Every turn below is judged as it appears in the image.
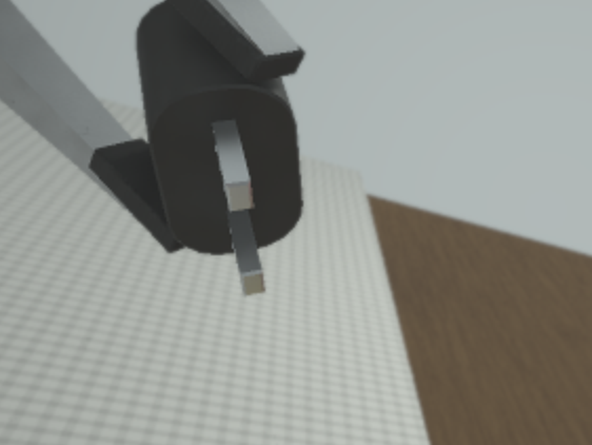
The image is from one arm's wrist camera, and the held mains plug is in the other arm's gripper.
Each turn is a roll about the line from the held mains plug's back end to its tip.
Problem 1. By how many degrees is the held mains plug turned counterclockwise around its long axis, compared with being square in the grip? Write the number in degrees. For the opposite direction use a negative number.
24

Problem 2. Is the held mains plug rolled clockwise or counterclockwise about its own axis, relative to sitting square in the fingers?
Counterclockwise
